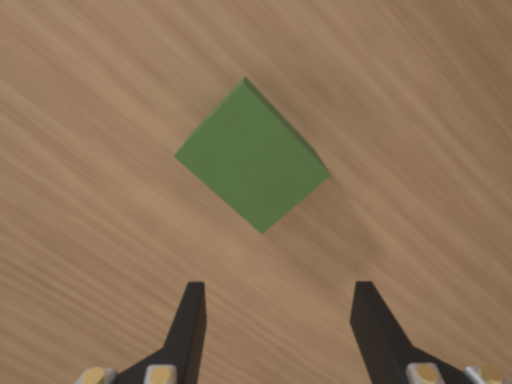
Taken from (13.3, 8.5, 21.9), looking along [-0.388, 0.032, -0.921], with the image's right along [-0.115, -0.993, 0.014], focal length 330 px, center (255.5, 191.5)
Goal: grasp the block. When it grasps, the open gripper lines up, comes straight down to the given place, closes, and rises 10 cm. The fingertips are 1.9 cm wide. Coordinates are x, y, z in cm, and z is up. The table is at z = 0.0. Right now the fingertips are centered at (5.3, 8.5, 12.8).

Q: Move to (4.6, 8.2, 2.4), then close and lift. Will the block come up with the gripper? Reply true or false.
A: false

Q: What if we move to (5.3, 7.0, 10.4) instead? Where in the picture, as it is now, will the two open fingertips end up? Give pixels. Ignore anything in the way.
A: (249, 257) and (372, 257)
